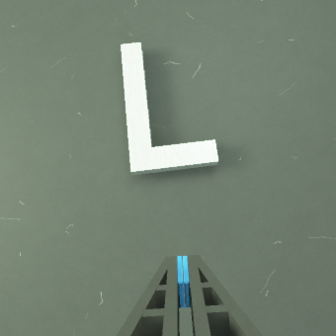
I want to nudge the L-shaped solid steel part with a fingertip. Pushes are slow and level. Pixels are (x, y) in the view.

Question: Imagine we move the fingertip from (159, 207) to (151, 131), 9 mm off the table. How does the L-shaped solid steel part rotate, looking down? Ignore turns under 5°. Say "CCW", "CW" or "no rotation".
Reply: no rotation
